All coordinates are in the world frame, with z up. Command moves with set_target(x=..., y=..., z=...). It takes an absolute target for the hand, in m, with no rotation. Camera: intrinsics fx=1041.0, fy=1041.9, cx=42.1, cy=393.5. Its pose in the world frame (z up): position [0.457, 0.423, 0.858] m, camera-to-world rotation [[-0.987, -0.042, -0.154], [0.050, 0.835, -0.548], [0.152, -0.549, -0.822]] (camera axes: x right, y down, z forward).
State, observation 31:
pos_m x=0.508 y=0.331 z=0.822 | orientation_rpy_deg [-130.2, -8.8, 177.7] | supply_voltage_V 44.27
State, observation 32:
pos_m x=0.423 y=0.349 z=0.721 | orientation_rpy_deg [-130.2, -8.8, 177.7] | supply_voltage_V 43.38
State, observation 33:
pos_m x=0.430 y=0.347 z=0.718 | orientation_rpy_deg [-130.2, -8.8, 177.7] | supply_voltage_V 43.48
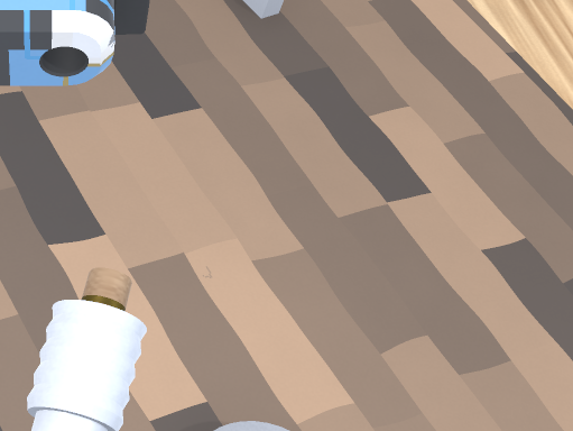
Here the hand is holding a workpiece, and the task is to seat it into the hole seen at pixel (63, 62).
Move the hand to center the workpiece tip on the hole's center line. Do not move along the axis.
set_target(x=0.437, y=0.347, z=0.717)
